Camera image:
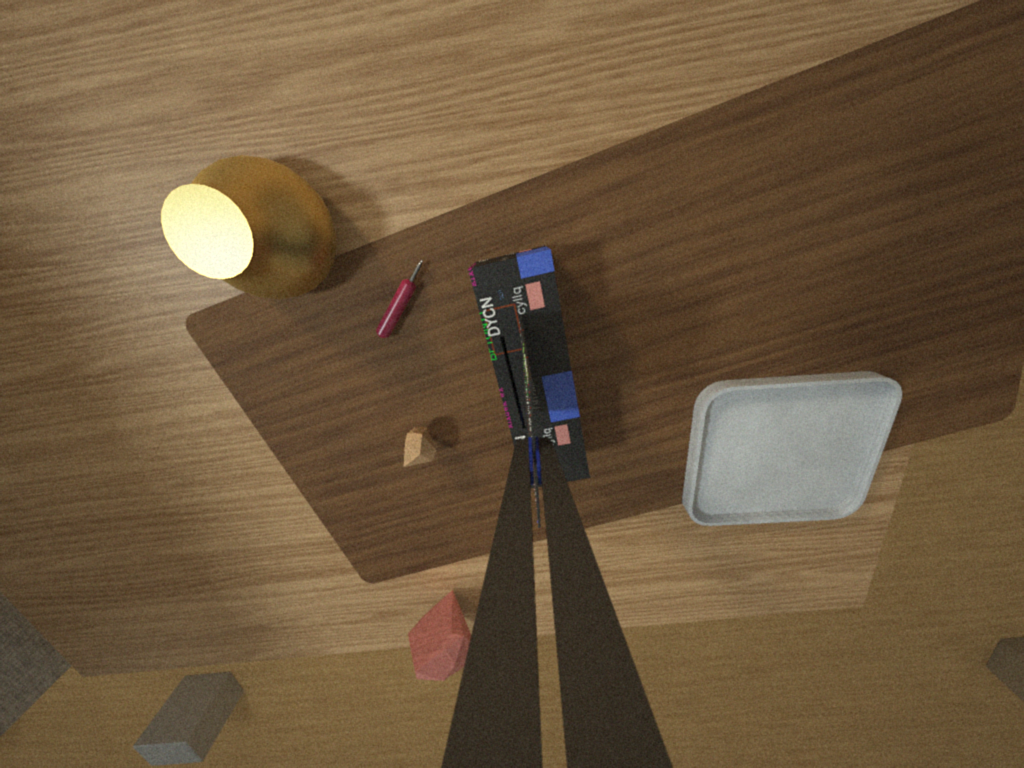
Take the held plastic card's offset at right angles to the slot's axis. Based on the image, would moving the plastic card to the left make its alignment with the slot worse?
No
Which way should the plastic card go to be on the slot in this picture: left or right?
left
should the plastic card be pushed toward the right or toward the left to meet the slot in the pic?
toward the left
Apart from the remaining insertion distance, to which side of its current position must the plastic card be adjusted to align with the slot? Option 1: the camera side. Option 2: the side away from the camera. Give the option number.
2
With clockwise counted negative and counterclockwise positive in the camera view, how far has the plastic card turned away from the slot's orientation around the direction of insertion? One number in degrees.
-8°
